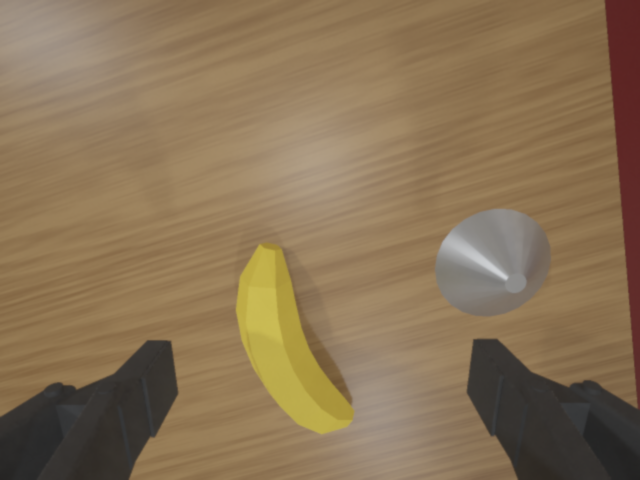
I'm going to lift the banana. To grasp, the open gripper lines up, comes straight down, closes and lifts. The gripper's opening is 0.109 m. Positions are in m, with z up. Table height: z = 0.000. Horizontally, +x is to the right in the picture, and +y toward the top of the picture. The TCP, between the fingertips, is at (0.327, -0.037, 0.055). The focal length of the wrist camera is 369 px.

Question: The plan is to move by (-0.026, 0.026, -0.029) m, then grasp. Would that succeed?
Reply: No

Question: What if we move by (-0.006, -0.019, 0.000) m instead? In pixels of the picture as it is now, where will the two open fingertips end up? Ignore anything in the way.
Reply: (164, 410) and (447, 409)

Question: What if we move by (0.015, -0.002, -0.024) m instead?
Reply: (231, 336) and (482, 335)
